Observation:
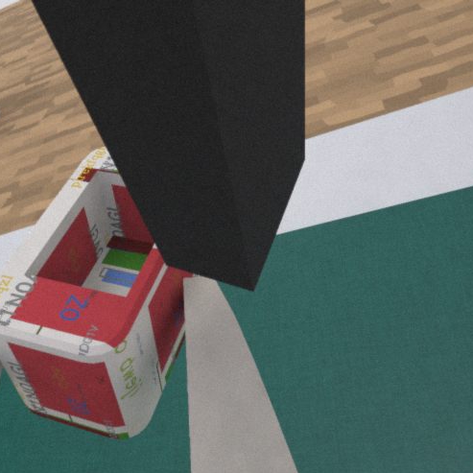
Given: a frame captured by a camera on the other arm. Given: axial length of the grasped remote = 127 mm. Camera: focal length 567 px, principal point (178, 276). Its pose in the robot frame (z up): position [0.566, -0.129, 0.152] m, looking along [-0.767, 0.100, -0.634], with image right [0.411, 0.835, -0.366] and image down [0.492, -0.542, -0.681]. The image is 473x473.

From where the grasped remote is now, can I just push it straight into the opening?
No. Tilt the grasped remote's rear end 8.4° to the right and 16.2° away from the viewer, pivoting on its leading end. Twist it 5.5° anticlockwise, as seen from its rear end. Move the grasped remote 28.6 mm to the left and 11.4 mm away from the viewer. Then slide it straight in.

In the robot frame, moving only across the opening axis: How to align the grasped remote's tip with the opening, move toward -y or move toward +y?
-y

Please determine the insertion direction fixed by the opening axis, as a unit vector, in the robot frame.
[-0.20, -0.22, -0.96]

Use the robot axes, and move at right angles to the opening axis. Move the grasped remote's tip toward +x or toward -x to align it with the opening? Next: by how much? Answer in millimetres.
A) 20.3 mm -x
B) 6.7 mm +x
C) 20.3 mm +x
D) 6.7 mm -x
A

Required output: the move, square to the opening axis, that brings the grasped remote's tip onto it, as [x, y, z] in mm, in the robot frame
[-20.3, -21.3, 9.1]

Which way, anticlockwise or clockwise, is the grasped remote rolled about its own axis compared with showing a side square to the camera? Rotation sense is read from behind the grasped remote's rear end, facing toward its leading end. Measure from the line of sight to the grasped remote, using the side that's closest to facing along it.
clockwise

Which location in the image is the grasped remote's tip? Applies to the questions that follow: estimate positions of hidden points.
(237, 214)

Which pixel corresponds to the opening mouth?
(110, 226)

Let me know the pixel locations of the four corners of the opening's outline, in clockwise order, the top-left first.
(97, 170), (185, 184), (126, 296), (24, 273)

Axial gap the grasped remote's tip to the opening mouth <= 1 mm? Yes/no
no

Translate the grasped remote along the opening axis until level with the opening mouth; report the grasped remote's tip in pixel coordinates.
(237, 244)
